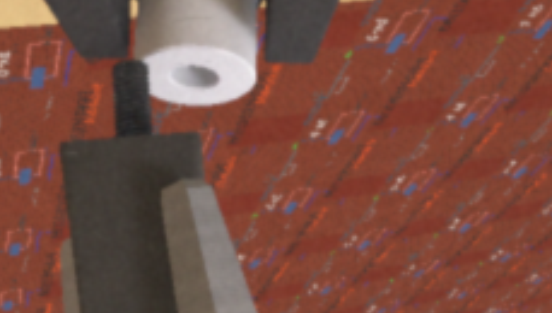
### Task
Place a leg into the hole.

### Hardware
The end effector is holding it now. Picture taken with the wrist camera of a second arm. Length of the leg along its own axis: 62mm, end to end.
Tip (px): [130, 66]
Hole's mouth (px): [193, 78]
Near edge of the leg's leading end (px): [130, 58]
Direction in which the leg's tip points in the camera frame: [-0.08, -0.96, 0.28]
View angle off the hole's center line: 61.9°
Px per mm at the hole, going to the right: 6.3
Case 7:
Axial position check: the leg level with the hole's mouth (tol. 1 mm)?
Yes
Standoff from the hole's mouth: 0.5 mm
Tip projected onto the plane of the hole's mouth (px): [130, 63]
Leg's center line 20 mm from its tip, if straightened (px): [121, 185]
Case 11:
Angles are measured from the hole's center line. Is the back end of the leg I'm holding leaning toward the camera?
No.
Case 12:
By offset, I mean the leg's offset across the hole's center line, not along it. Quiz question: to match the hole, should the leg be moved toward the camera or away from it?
Away from it
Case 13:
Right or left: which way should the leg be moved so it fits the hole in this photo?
right
